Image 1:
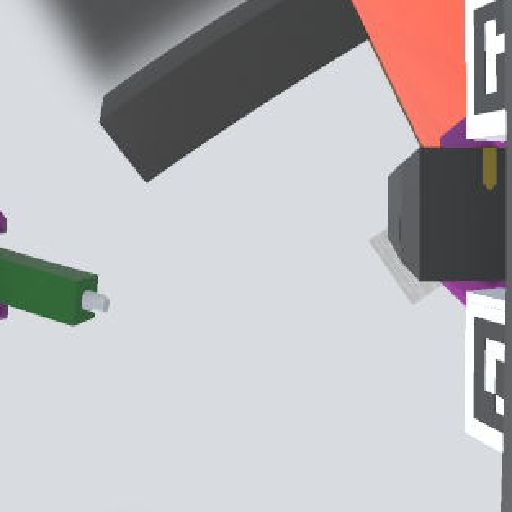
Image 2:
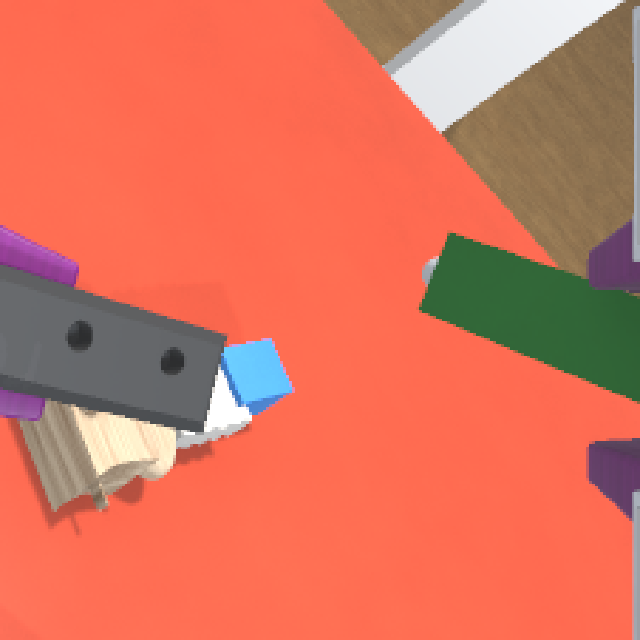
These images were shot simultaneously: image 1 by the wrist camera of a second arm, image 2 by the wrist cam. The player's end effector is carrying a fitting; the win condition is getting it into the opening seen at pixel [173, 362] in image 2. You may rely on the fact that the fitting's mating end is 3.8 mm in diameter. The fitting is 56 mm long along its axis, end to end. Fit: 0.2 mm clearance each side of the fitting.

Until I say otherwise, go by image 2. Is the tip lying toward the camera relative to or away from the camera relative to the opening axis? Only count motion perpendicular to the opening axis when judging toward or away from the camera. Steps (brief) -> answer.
Image 2: tip at (431, 271), opening at (173, 362)
Image 1: tip at (106, 305), opening at (389, 217)
Let g be the gap along the axis, d the offset away from image 2's camera, and s the offset downward in image 2
s ≈ -17.3 mm
In image 2 it looks 24.3 mm out along the axis: 0.53 g + 0.84 d + 0.09 s = 24.3
In image 1 it looks 54.0 mm out along the axis: 1.0 g + 0.04 d = 54.0
Solving: g = 54.1 mm, d = -3.4 mm
Final answer: toward

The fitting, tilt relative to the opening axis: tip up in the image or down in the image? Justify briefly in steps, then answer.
Tip at (431, 271)
20 mm back along its center line: (571, 324)
If it were straight, that would be at (578, 288)
The difference has a component of 36.7 px down in the image
At about 10.35 px/mm, that's 36.7 / 10.35 = 3.5 mm
Its tail end leans asin(3.5 / 20) = 10° that way, so its tip points up in the image
Final answer: up
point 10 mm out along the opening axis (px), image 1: (335, 216)
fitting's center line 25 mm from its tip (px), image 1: (4, 275)
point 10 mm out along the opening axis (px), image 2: (208, 372)
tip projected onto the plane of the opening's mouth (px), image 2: (175, 242)
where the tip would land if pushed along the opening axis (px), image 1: (391, 312)
